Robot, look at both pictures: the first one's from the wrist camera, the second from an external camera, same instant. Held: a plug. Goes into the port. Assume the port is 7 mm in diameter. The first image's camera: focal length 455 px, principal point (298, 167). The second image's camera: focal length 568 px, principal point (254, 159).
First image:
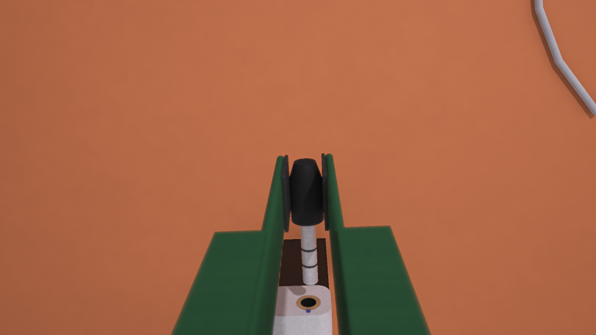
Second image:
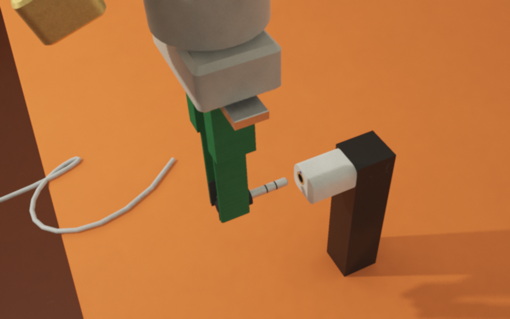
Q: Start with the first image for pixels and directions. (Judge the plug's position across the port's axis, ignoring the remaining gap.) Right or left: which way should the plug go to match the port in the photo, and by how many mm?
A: Left, 1.4 mm
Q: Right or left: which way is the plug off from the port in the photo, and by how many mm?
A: Right, 1.4 mm
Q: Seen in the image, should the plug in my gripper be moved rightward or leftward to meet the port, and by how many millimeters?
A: Leftward, 1.4 mm
